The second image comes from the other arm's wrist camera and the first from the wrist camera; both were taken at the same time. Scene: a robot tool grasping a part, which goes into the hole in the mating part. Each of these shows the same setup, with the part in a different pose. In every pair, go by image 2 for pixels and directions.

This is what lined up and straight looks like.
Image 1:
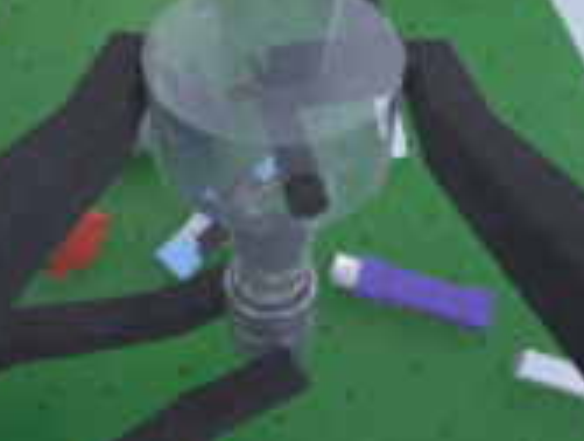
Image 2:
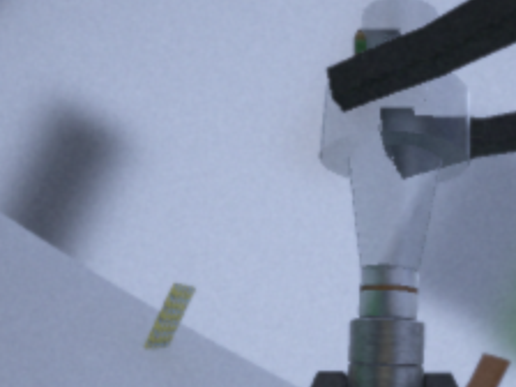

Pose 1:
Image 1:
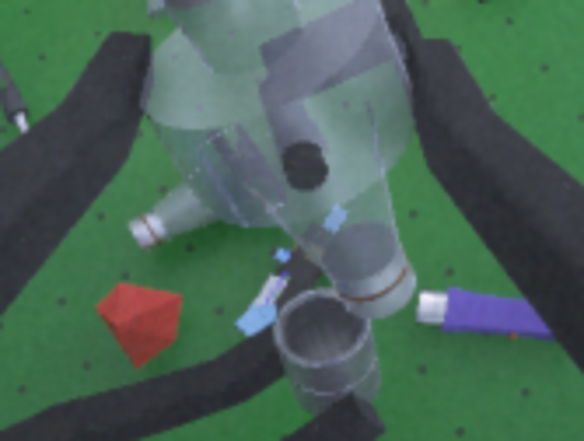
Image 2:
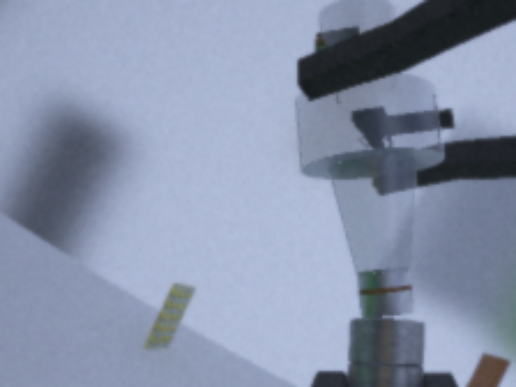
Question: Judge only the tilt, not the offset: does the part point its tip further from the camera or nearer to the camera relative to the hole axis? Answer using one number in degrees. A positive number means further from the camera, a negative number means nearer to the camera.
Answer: +10

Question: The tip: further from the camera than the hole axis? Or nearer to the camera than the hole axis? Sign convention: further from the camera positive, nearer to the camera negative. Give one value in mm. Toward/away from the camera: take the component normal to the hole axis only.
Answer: +13.3

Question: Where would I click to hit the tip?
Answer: (387, 314)

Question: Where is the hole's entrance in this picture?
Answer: (387, 321)

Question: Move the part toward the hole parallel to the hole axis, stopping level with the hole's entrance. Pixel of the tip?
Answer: (387, 324)

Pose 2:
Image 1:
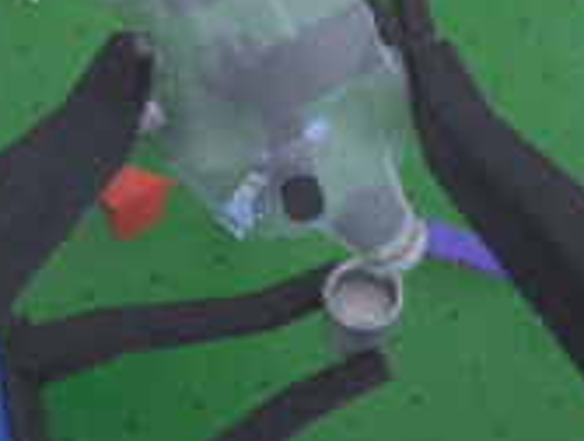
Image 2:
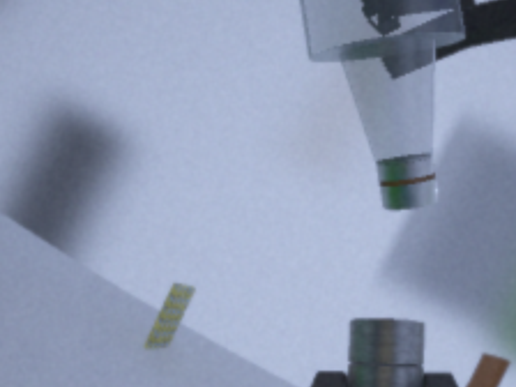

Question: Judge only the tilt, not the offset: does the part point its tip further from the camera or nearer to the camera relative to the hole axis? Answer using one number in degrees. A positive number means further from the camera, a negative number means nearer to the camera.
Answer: +26

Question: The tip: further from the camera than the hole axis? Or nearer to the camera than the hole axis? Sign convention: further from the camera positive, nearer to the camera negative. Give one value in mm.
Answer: +1.5

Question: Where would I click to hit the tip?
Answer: (410, 204)

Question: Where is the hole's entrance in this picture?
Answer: (387, 321)

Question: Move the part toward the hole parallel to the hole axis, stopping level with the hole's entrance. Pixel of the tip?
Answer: (406, 322)

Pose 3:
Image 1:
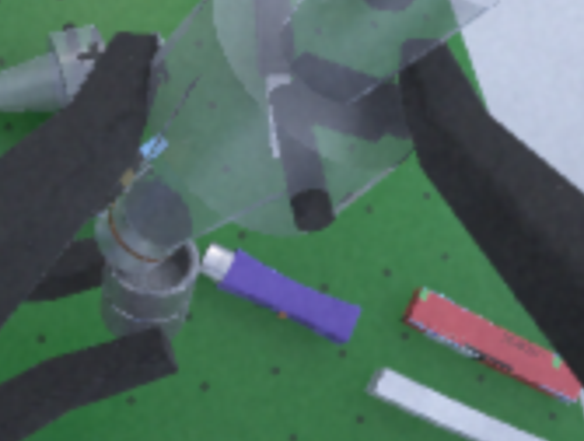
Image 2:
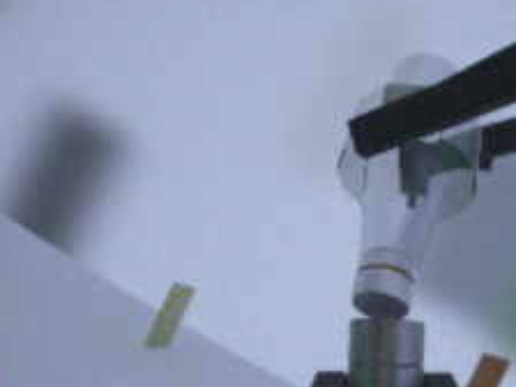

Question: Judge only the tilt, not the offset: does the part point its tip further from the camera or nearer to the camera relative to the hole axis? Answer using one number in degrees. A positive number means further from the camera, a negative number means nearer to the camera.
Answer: -23

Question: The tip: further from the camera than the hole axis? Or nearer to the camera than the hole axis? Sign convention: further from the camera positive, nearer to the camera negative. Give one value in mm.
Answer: -5.2

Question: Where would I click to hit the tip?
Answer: (380, 306)

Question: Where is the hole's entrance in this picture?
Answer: (387, 321)

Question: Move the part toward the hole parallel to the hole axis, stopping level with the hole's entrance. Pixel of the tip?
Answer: (379, 319)

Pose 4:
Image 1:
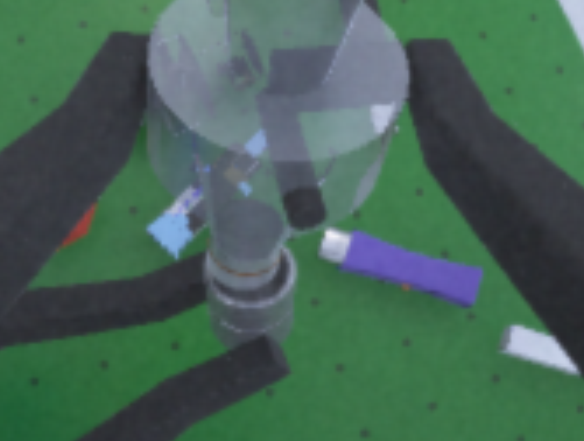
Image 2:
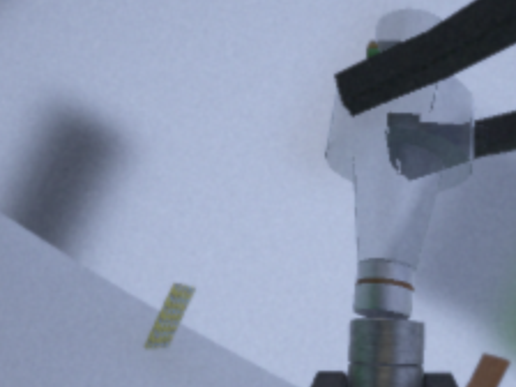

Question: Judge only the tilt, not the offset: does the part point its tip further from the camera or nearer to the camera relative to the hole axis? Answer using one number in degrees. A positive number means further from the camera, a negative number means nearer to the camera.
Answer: -6

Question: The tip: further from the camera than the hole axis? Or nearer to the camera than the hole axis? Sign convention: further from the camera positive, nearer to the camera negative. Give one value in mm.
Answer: -1.1

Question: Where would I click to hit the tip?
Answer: (381, 315)

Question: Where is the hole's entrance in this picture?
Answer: (387, 321)

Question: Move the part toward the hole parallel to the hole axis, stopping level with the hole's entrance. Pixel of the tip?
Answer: (381, 320)
